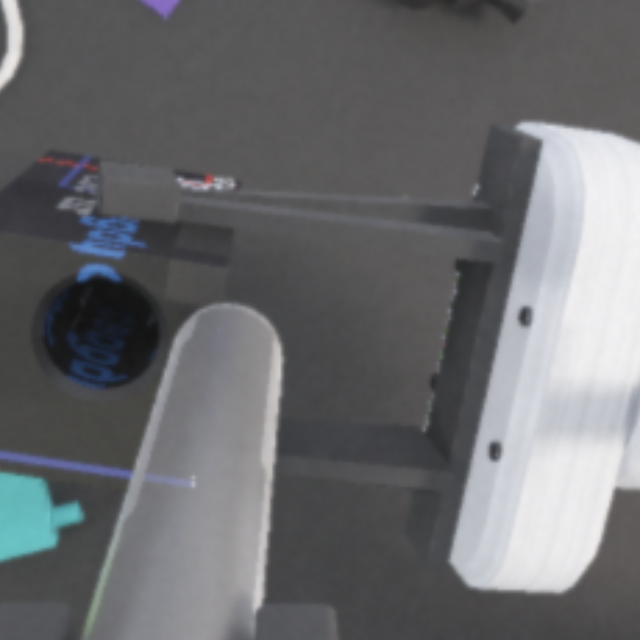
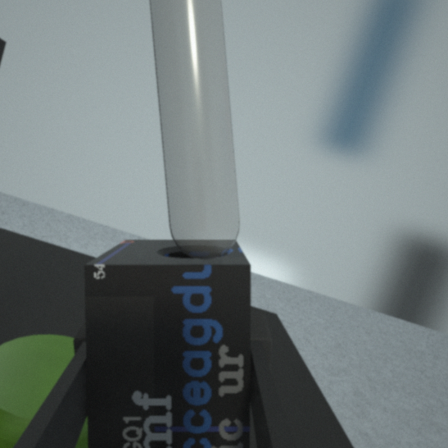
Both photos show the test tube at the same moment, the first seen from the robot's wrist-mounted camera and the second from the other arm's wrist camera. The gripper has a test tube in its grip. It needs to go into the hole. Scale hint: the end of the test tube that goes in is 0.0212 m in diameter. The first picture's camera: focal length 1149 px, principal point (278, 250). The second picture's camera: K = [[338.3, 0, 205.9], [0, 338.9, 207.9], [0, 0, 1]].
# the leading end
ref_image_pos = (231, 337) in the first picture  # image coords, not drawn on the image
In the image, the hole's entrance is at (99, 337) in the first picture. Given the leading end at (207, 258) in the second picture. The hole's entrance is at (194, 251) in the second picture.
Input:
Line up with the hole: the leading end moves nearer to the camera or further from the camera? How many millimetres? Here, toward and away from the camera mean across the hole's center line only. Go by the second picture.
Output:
26.3 mm further
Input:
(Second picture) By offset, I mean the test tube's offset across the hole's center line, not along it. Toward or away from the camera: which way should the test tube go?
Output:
Away from the camera
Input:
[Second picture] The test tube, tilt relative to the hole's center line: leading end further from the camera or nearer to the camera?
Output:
Nearer
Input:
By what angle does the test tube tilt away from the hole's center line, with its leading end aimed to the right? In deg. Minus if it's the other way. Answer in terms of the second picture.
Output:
5
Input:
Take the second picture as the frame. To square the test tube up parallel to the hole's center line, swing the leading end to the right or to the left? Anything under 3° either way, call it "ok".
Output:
Left
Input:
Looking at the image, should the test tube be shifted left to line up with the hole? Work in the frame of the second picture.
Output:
Yes
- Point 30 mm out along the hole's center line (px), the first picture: (75, 389)
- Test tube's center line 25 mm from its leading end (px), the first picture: (220, 391)
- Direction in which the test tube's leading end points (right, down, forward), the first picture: [0.04, -0.32, 0.95]
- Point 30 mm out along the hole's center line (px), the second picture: (193, 171)
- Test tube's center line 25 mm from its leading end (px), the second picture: (200, 175)
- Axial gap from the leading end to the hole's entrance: 2.6 mm
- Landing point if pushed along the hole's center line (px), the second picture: (207, 266)
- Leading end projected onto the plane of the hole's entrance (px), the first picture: (231, 333)
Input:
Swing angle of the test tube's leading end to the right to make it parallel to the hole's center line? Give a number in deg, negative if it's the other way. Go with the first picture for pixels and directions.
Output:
-1
